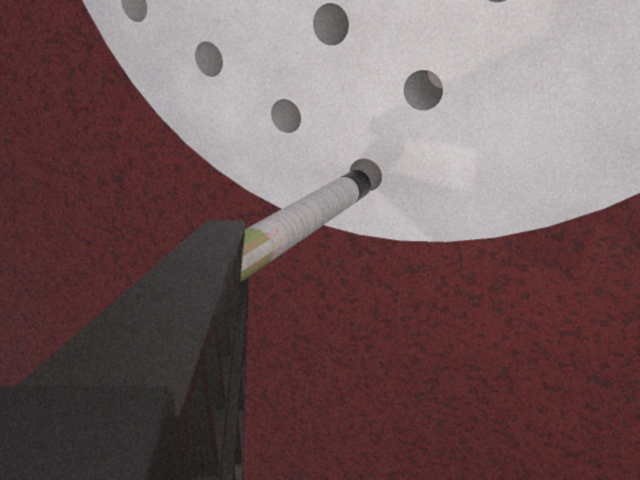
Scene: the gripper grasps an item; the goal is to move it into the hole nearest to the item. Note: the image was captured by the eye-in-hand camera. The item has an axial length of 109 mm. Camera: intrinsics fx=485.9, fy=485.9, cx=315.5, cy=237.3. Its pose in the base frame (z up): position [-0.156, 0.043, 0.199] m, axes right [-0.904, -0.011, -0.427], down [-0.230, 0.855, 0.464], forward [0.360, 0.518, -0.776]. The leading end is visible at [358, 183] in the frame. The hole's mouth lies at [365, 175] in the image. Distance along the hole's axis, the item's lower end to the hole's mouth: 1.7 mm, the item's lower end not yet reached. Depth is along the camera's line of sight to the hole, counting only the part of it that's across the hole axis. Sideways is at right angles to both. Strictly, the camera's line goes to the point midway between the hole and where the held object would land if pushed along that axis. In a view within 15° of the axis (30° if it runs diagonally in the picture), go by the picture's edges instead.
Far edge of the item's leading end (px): [351, 190]
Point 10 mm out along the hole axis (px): [354, 186]
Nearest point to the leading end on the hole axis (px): [363, 177]
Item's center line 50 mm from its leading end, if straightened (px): [291, 253]

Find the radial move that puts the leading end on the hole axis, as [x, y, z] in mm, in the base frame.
[-1.7, -2.7, 0.0]

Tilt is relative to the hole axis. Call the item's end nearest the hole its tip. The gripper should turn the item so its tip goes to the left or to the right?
So the tip goes to the left.

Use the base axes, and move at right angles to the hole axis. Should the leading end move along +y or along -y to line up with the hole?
-y

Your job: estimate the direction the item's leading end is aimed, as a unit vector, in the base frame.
[-0.07, 0.12, -0.99]

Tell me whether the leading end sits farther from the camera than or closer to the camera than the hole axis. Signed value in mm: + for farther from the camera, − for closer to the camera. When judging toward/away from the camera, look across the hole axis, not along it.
3.1

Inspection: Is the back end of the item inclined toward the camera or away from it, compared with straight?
The back end is inclined 3° toward the camera.

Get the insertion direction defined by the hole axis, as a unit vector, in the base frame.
[0.00, 0.00, -1.00]
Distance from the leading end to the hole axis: 3.1 mm
